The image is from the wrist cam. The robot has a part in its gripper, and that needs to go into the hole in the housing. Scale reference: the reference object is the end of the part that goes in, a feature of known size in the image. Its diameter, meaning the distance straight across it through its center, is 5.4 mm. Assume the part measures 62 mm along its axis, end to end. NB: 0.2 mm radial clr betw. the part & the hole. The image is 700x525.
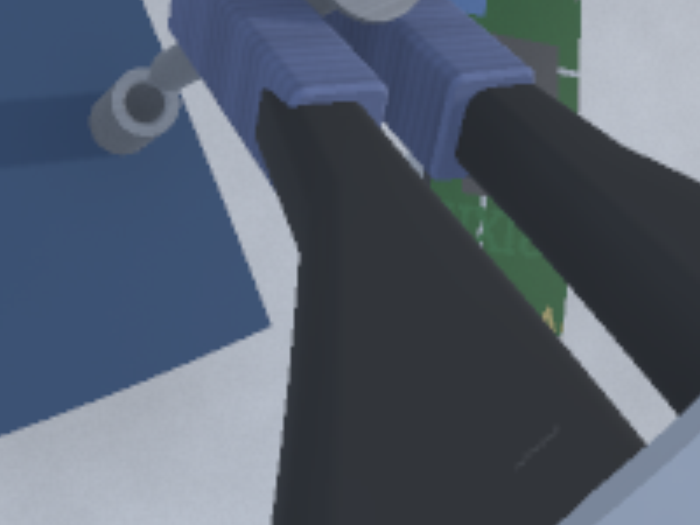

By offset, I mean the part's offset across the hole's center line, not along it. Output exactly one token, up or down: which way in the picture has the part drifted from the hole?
up
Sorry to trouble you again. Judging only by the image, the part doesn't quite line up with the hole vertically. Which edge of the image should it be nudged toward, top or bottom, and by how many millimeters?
Bottom, 1.8 mm
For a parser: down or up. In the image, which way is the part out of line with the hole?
up
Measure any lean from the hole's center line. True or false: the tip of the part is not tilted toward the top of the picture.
False
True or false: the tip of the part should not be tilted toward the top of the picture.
True
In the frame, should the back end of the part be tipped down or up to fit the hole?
up
